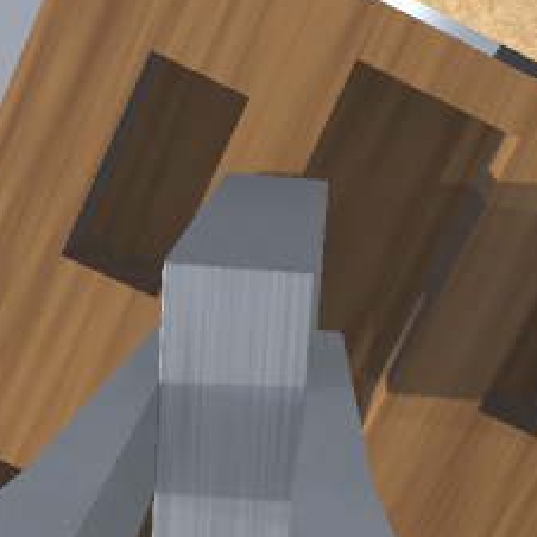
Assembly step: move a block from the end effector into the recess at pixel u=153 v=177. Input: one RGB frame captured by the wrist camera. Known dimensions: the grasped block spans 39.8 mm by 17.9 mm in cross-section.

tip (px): [270, 284]
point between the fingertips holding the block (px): [251, 364]
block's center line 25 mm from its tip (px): [258, 327]
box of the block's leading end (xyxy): [215, 172, 328, 392]
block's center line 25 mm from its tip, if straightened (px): [258, 327]
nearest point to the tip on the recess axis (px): [152, 179]
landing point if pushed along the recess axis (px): [271, 282]

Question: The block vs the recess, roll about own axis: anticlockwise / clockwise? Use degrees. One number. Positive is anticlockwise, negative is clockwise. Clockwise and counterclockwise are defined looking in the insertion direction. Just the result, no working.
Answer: 21.3

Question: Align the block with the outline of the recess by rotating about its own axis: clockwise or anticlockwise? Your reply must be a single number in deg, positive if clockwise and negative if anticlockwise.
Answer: 21.3

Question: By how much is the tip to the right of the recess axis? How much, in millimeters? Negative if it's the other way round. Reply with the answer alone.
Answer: 20

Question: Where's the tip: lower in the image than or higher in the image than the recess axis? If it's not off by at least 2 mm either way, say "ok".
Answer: lower

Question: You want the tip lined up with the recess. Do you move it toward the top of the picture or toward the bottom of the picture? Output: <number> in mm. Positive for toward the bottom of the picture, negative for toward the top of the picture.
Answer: -19
